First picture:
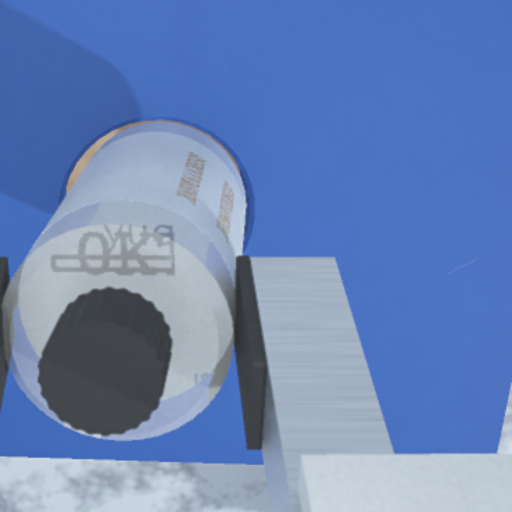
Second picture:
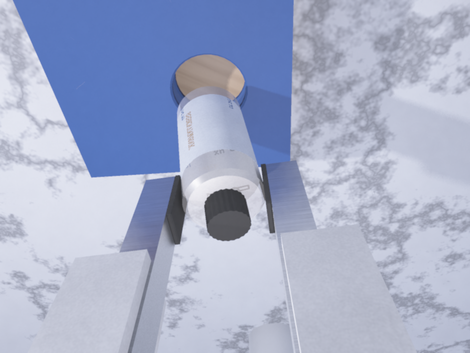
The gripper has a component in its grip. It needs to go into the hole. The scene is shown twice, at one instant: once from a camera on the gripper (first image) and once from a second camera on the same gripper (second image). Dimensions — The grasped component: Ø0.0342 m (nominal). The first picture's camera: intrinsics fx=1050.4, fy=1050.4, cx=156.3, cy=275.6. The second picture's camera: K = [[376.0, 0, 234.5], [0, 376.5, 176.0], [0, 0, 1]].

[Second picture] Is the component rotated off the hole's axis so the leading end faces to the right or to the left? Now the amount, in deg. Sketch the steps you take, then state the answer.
Leading end at [208, 113]
50 mm back along its center line: [219, 172]
If it were straight, that would be at [203, 173]
The difference has a component of 16.1 px to the right
At about 2.26 px/mm, that's 16.1 / 2.26 = 7.1 mm
Its tail end leans asin(7.1 / 50) = 8° that way, so its leading end points to the left
=> 8° left
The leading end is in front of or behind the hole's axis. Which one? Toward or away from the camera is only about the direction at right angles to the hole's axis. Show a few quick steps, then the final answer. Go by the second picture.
The second picture: leading end at [208, 113], hole at [209, 90]
The first picture: leading end at [162, 202], hole at [156, 213]
Let g be the gap along the axis, d the offset away from the second picture's camera, and s the offset to the right in the second picture
s ≈ 1.1 mm
In the second picture it looks 11.7 mm out along the axis: 0.48 g + 0.88 d = 11.7
In the first picture it looks -2.1 mm out along the axis: 0.31 g - 0.88 d - 0.36 s = -2.1
Solving: g = 12.7 mm, d = 6.4 mm
=> Behind
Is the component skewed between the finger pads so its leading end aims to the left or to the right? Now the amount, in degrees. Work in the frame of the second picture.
7° left
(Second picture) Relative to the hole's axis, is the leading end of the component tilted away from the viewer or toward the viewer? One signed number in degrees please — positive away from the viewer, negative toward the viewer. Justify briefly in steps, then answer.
Leading end at [208, 113]
50 mm back along its center line: [219, 172]
If it were straight, that would be at [203, 173]
The difference has a component of 2.2 px toward the viewer
At about 1.71 px/mm, that's 2.2 / 1.71 = 1.3 mm
Its tail end leans asin(1.3 / 50) = 1° that way, so its leading end points away from the viewer
=> 1
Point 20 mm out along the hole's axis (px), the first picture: [160, 244]
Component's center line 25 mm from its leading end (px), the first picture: [148, 241]
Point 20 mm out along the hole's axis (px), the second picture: [207, 109]
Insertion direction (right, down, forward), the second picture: [0.00, -0.66, 0.75]
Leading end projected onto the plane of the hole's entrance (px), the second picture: [209, 101]
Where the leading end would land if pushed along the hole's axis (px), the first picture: [160, 184]
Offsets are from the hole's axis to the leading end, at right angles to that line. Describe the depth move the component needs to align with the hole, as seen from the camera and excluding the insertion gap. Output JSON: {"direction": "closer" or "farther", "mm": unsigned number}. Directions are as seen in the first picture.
{"direction": "farther", "mm": 6.4}
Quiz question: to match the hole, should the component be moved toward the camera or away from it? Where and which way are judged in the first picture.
Away from it
